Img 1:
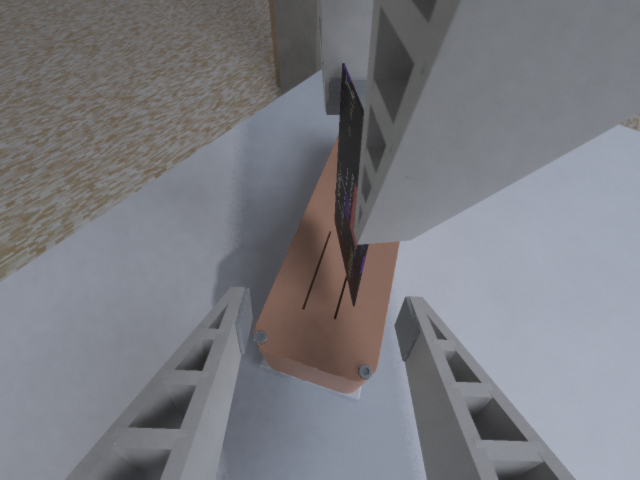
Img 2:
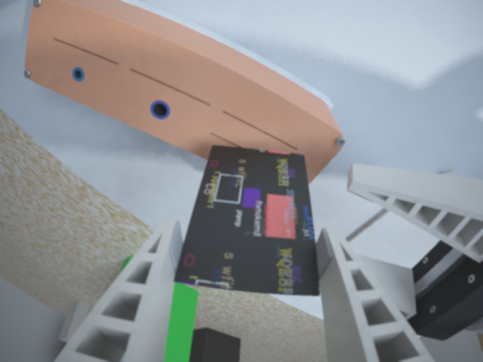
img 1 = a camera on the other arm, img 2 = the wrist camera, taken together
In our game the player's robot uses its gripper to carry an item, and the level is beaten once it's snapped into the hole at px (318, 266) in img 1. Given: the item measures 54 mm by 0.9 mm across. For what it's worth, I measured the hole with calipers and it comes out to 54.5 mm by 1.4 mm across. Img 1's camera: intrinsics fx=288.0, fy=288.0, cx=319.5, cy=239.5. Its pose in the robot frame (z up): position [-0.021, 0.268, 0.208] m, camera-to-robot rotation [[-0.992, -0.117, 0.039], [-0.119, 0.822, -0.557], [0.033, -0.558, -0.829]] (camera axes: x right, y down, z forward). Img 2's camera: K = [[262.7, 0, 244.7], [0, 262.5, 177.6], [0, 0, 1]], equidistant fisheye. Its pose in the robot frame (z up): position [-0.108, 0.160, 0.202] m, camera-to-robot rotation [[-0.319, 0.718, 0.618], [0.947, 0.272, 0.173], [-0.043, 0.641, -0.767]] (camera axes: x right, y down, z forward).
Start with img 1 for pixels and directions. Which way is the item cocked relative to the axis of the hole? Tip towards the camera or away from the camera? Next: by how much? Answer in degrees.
Towards, 1.4 deg

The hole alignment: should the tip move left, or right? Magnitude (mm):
Left, 13.6 mm

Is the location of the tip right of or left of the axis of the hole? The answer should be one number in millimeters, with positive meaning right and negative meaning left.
13.6

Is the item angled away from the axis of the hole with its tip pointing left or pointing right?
Right

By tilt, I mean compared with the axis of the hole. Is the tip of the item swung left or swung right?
It's swung right.

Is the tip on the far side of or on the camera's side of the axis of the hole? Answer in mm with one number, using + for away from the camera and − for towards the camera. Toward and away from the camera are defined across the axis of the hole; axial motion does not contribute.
-2.4

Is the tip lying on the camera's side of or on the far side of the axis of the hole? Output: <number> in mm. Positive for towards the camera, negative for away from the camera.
2.4

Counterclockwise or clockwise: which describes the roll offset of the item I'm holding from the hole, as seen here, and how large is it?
Counterclockwise, 24.8°.

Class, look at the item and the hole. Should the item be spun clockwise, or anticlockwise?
clockwise
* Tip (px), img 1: (343, 259)
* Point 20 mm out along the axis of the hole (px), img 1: (319, 248)
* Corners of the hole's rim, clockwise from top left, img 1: (329, 232), (331, 232), (304, 308), (302, 307)
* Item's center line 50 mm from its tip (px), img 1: (350, 192)
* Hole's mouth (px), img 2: (247, 150)
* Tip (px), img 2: (258, 149)
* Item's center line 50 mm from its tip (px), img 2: (253, 216)
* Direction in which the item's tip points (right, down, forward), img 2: [0.08, -0.67, 0.74]
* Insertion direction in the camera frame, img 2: [0.04, -0.64, 0.77]
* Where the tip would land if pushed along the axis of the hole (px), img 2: (258, 135)
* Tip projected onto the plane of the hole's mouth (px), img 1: (340, 273)
